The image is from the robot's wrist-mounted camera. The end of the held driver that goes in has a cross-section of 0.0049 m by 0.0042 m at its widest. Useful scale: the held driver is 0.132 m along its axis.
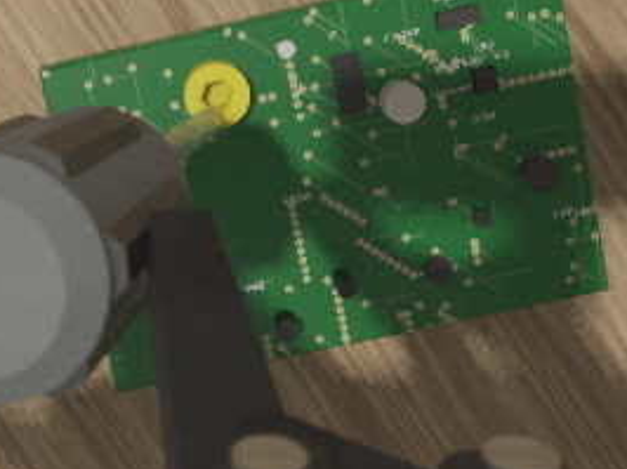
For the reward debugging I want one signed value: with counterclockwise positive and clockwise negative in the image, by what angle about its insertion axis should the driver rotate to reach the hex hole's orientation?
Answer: 14°
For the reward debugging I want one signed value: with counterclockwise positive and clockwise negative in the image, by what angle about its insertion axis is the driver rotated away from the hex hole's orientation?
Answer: -14°
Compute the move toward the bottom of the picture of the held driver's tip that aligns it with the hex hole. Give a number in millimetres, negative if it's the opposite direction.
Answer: -4
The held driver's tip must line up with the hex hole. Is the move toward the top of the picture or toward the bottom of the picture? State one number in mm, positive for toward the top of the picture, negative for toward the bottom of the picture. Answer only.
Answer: 4
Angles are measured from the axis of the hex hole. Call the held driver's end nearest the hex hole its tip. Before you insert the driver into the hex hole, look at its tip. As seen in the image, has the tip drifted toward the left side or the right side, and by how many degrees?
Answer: The right side, 11 degrees
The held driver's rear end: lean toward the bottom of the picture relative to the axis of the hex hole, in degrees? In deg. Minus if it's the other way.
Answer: -3
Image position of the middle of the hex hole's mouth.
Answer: [217, 96]
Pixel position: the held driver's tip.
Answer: [209, 121]
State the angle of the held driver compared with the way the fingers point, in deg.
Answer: 19
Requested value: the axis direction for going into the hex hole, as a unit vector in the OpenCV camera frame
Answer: [0.04, -0.22, 0.97]
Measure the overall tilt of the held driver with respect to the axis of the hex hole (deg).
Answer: 12
